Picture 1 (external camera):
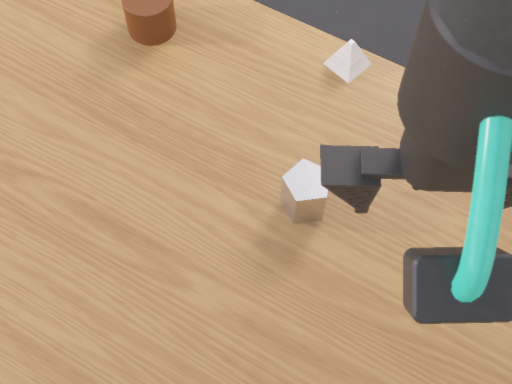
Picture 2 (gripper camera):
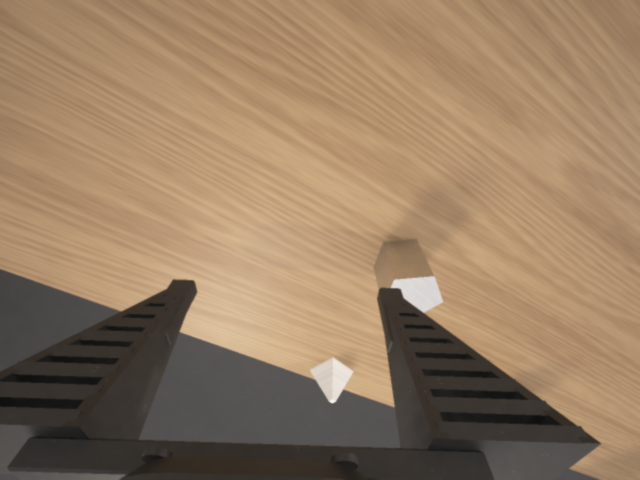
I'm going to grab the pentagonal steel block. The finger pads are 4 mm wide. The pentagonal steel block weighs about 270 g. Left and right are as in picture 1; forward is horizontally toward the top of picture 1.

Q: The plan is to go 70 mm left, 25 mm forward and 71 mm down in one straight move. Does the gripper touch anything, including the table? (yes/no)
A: no
